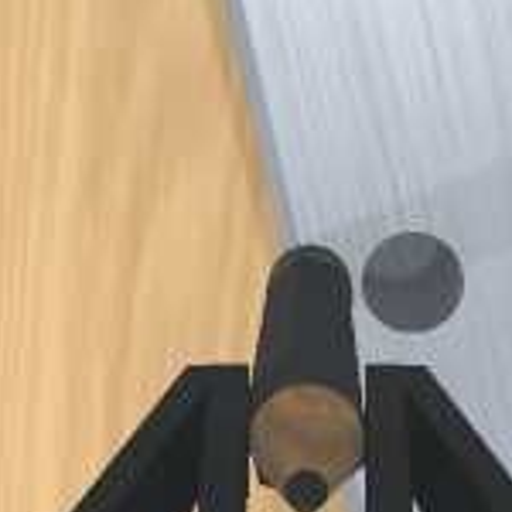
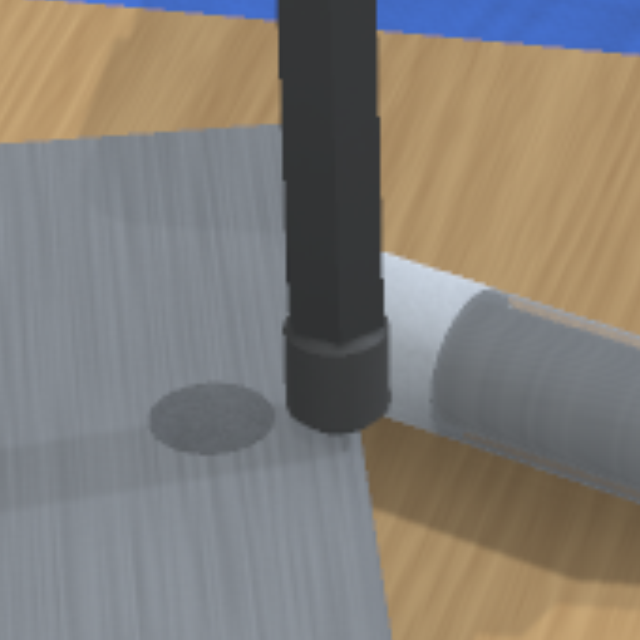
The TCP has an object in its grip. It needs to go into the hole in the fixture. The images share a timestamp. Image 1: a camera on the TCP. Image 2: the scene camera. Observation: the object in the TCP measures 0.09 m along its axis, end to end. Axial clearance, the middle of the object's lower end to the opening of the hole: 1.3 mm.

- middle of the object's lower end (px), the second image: [338, 411]
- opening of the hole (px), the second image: [211, 418]
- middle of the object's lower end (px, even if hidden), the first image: [309, 285]
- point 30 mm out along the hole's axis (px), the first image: [430, 330]
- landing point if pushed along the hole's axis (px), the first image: [309, 283]
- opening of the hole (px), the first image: [412, 282]
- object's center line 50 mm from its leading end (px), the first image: [308, 376]
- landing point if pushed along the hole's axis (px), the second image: [339, 425]
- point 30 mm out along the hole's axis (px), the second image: [195, 90]

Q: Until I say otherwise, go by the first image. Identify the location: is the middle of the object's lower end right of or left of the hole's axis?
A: left

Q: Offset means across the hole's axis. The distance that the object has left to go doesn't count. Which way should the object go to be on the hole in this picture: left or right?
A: right
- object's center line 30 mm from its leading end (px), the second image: [328, 80]
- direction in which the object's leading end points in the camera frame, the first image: [-0.04, -0.23, 0.97]

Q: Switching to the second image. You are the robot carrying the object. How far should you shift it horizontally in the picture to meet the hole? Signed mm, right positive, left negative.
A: -10.0 mm

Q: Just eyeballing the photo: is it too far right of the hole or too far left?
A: It's too far right.
